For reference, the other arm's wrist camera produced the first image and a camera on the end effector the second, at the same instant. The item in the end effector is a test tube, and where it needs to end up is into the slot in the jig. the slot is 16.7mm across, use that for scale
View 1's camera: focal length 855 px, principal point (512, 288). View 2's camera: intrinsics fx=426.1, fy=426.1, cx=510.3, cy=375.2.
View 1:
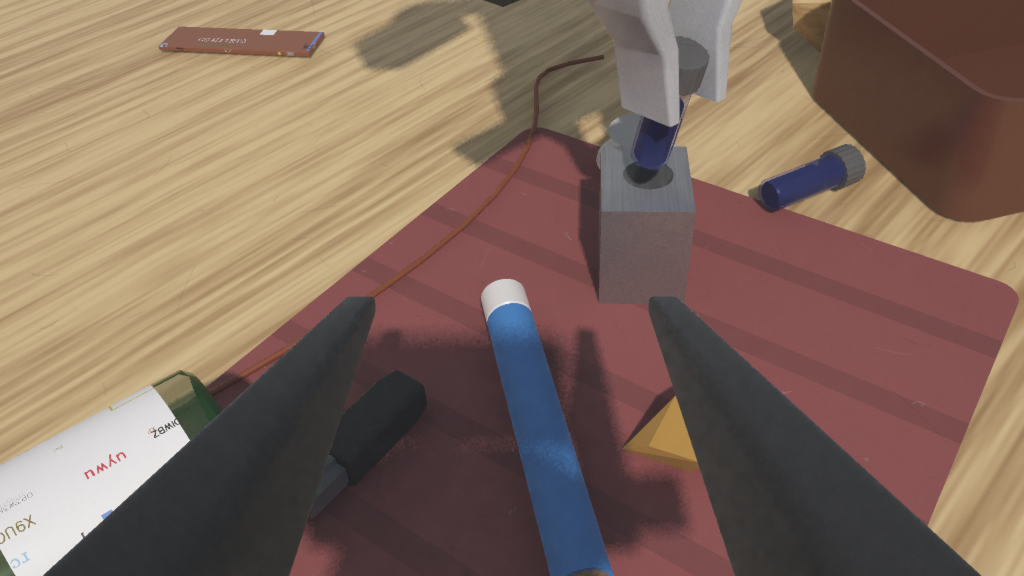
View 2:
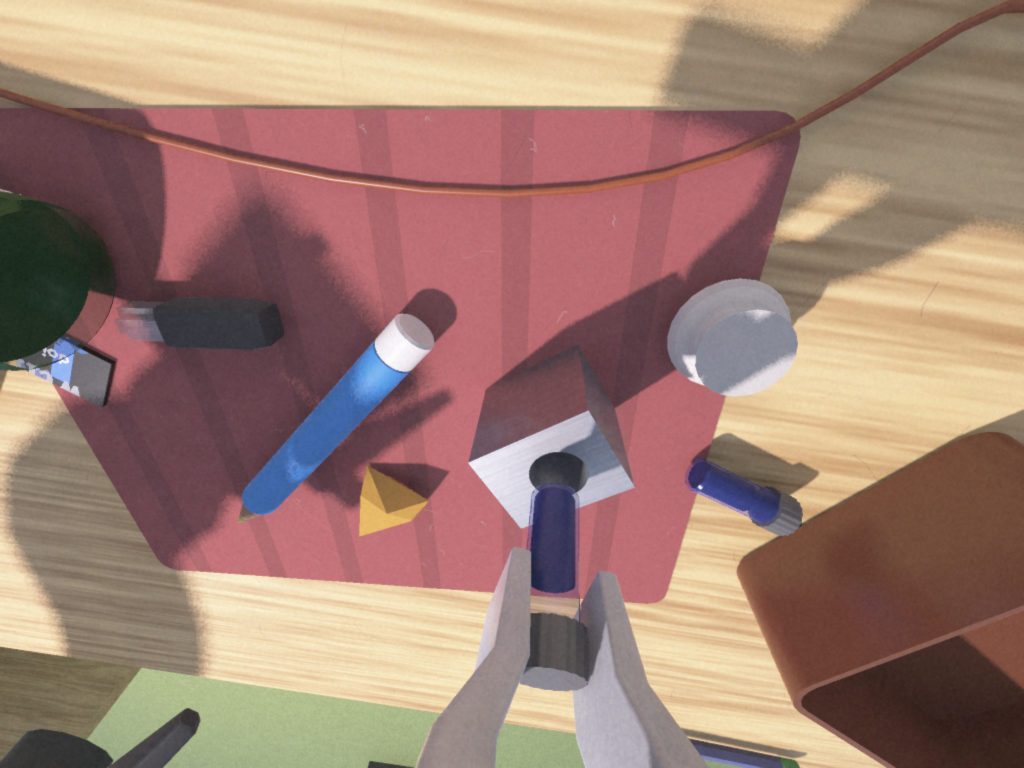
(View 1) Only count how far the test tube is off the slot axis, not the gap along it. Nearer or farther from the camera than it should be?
nearer
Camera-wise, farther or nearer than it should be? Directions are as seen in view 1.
Nearer
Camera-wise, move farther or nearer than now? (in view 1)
Farther
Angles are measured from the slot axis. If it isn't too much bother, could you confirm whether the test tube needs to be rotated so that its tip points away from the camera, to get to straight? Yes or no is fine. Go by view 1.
No
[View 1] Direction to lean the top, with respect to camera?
Away from the camera.
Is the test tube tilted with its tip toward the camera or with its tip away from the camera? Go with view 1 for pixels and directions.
It's tilted 8° with its tip away from the camera.
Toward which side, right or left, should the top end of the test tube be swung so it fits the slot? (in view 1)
left
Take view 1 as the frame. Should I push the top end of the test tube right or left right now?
Left
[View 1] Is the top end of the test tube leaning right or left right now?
Right
